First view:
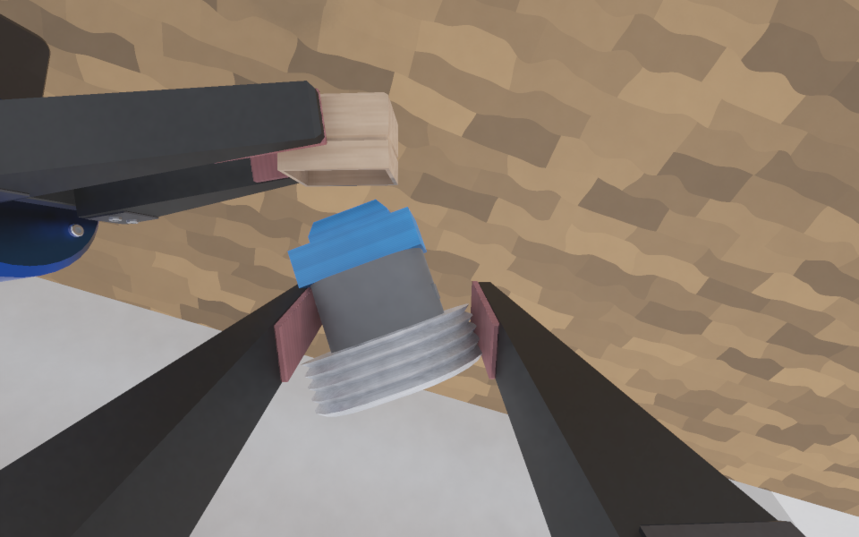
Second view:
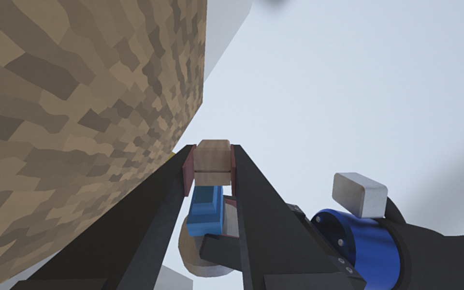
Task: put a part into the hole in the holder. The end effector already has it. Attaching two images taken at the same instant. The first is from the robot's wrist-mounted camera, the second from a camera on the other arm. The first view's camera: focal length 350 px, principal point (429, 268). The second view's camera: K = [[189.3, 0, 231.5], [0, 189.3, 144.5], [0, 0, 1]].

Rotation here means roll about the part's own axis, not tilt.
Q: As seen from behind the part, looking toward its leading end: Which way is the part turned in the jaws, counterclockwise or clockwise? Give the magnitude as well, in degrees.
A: counterclockwise, 7°

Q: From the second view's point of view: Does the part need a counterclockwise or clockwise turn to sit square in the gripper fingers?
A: counterclockwise

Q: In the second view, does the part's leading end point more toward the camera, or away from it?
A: toward

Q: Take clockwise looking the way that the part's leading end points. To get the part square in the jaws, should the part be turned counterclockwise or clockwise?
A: clockwise
